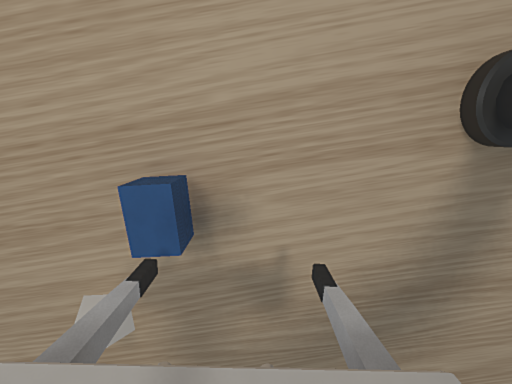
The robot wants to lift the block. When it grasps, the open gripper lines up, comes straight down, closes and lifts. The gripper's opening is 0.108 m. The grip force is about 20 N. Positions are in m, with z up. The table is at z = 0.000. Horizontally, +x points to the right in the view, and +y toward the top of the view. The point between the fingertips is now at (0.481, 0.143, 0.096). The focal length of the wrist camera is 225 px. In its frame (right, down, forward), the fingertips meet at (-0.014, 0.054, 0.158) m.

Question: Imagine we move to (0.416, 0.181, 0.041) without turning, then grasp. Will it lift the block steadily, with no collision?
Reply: Yes

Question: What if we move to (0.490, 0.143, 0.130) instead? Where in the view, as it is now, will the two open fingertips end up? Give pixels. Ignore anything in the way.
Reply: (149, 301) and (344, 306)

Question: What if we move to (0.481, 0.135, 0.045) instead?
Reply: (181, 243) and (297, 247)

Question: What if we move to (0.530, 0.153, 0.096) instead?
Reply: (227, 253) and (383, 258)

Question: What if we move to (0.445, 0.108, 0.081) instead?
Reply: (125, 295) and (260, 299)

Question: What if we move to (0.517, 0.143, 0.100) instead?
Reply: (209, 269) and (366, 274)

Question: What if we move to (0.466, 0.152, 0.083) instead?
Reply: (144, 247) and (289, 251)

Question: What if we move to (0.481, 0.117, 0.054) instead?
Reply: (180, 266) and (298, 269)
